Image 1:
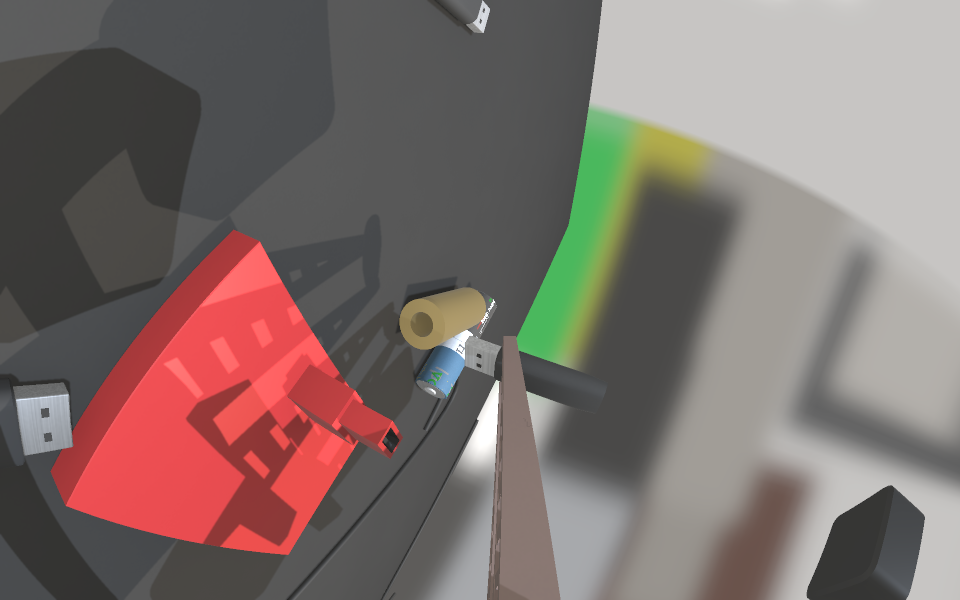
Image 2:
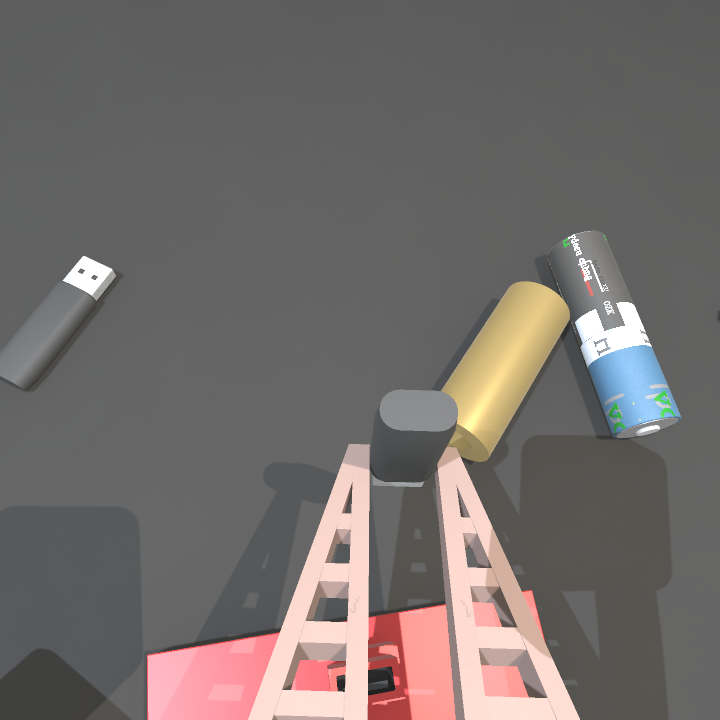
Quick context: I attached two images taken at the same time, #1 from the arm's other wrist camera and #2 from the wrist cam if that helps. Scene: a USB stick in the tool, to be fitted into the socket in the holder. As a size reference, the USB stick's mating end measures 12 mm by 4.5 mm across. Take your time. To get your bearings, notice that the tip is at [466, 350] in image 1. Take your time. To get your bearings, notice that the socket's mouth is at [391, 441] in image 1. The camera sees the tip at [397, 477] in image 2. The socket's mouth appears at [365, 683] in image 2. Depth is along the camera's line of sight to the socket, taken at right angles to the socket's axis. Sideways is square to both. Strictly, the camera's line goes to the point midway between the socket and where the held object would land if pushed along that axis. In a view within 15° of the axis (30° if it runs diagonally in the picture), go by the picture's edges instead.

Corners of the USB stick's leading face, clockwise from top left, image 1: [469, 334], [469, 357], [464, 365], [463, 343]
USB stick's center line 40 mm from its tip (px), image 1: [576, 390]
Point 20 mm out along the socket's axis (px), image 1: [455, 473]
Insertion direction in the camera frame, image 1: [-0.90, -0.34, 0.27]
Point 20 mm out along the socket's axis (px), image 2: [374, 693]
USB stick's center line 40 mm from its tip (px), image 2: [413, 426]
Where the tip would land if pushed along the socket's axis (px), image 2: [396, 478]
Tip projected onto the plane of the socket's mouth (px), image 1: [462, 348]
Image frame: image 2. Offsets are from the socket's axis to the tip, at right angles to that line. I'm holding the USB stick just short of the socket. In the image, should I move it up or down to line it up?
down
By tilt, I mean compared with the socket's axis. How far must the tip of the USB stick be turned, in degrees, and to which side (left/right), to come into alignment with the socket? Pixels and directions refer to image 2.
3 degrees, left
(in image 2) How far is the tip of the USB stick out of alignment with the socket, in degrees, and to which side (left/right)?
3 degrees, right
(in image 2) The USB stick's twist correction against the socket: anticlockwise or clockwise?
The twist correction is anticlockwise.
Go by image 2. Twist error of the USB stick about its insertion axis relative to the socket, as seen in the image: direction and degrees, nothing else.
clockwise 10°
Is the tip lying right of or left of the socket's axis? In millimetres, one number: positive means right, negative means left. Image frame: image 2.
7.7
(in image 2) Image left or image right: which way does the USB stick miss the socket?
Image right
